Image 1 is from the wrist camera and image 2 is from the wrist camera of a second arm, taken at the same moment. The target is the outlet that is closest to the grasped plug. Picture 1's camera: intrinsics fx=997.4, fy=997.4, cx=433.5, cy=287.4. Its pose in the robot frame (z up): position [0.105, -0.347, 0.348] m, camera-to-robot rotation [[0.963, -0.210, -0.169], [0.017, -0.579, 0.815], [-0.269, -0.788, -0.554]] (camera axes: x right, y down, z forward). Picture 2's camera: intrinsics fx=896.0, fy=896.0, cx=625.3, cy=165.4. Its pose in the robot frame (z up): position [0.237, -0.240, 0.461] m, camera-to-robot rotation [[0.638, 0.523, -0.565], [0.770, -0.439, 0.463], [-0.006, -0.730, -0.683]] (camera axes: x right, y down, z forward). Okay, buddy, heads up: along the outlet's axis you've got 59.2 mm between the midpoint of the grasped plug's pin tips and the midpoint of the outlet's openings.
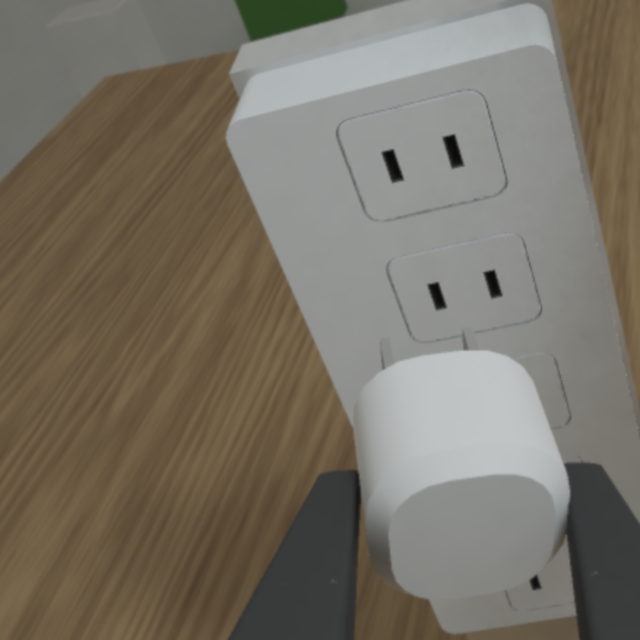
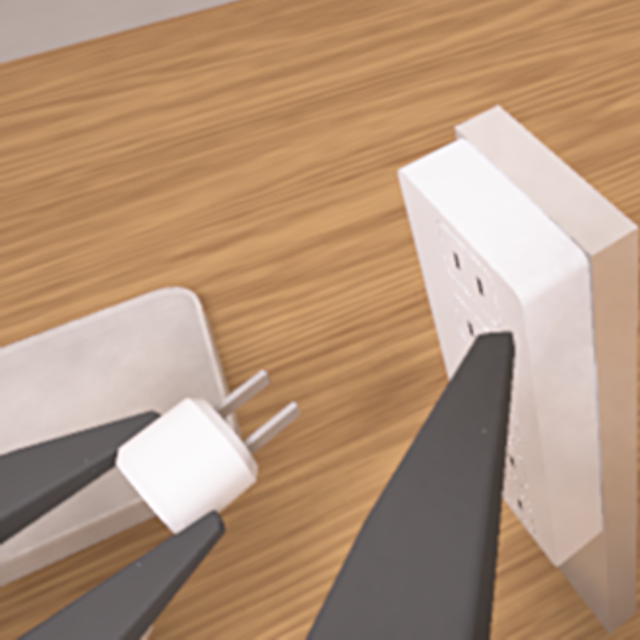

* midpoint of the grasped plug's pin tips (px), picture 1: x=426, y=347
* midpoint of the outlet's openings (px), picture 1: x=422, y=159
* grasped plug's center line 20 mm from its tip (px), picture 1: x=448, y=435
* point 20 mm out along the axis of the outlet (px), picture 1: x=420, y=210
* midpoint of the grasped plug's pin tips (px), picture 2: x=282, y=391
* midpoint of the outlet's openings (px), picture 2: x=468, y=273
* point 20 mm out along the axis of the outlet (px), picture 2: x=408, y=308
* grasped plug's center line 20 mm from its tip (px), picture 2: x=215, y=445
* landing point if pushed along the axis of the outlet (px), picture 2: x=472, y=280
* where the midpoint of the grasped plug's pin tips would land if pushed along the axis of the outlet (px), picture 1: x=433, y=163

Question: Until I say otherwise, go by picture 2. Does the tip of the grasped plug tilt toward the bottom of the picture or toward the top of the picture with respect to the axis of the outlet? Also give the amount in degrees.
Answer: 9° up

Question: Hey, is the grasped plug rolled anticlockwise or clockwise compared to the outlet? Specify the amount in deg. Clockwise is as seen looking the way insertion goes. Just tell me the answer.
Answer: 13° clockwise

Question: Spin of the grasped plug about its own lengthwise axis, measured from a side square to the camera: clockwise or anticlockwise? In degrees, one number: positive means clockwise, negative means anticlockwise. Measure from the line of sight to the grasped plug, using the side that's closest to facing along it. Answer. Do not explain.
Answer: -24

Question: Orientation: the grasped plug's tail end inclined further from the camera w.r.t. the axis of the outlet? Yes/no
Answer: no

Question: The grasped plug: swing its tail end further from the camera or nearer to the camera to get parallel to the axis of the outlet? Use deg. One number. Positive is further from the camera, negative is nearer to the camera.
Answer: 4

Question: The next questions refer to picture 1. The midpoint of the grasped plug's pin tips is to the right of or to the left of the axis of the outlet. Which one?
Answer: right

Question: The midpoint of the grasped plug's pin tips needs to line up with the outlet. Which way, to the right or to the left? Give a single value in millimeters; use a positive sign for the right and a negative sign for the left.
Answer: -2.1
